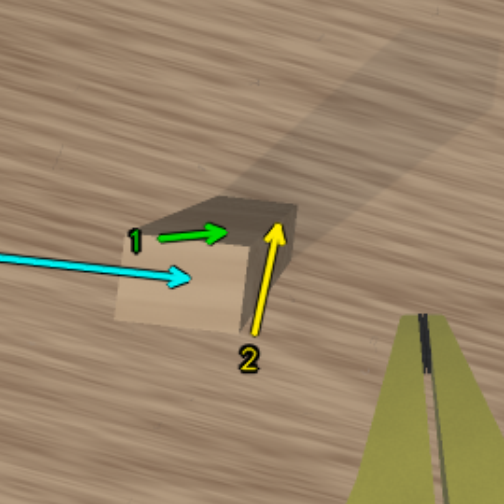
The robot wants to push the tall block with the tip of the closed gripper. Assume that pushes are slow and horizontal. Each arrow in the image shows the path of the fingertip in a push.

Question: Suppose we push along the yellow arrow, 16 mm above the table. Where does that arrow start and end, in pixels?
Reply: From [254, 333] to [278, 226]

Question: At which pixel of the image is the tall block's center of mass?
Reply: [226, 249]

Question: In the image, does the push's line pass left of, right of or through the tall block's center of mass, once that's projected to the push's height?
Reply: Right of it

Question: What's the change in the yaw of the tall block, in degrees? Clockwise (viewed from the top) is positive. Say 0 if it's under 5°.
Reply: -42
